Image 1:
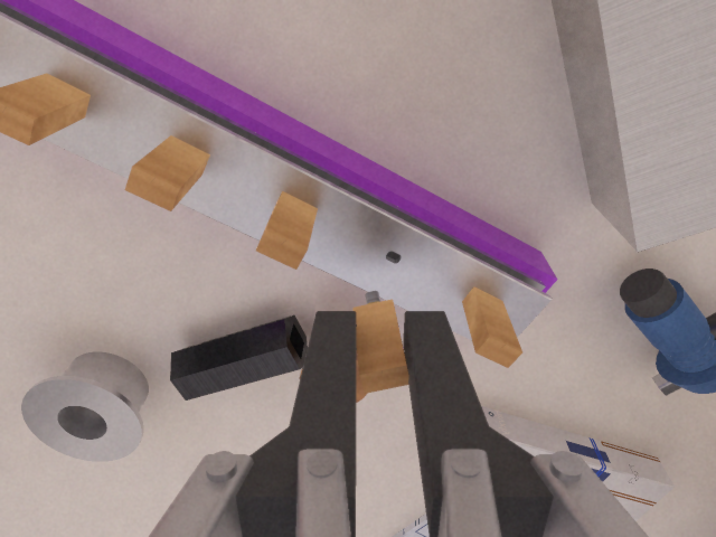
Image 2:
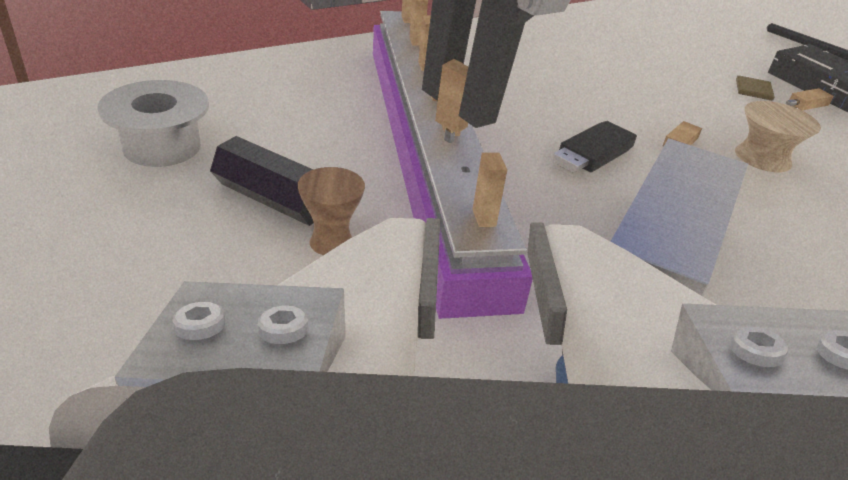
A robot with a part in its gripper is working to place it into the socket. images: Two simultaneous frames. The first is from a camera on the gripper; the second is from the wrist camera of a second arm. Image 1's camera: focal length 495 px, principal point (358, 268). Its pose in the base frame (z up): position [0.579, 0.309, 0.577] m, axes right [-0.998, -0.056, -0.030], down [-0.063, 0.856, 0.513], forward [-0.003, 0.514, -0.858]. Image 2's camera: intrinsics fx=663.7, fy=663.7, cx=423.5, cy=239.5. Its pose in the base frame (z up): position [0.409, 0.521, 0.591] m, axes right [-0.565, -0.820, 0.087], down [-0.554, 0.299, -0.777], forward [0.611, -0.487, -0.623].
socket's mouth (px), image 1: (393, 257)
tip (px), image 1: (372, 295)
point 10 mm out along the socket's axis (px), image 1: (394, 276)
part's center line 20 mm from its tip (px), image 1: (380, 347)
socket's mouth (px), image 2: (465, 169)
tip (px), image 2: (448, 140)
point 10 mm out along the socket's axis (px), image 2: (469, 146)
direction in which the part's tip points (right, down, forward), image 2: [-0.10, 0.70, 0.71]
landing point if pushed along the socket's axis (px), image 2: (445, 166)
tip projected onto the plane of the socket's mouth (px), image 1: (372, 272)
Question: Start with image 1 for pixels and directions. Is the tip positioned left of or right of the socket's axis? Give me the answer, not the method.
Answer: left
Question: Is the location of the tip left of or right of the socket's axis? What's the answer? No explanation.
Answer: left
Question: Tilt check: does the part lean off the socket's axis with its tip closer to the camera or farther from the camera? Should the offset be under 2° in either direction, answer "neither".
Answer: closer
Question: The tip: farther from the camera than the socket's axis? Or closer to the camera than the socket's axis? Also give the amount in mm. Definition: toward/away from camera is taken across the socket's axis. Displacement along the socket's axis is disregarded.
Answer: 5 mm farther
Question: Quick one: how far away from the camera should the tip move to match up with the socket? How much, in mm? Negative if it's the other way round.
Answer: -5
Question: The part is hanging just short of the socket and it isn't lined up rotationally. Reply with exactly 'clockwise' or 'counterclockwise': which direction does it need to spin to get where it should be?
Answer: clockwise
